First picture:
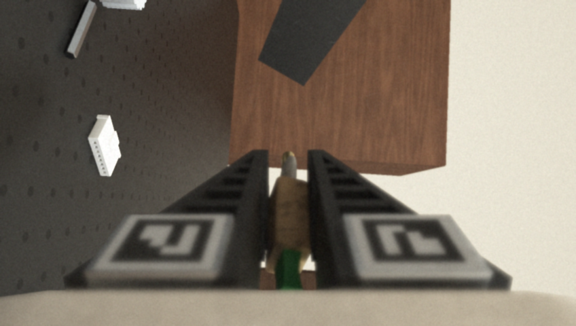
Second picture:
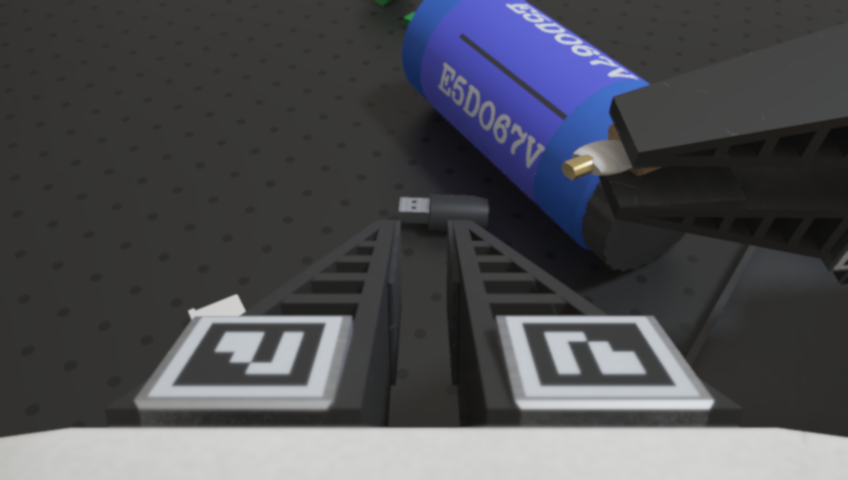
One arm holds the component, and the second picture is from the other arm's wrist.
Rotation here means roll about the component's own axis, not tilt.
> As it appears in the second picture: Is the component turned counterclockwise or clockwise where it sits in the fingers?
Counterclockwise
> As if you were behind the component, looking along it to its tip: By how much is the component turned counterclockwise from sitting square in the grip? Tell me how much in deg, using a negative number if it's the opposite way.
-16
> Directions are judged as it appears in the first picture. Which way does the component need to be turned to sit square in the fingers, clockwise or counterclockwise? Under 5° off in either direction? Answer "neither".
Counterclockwise
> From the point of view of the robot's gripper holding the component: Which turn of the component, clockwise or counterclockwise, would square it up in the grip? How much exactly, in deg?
Counterclockwise, 16°
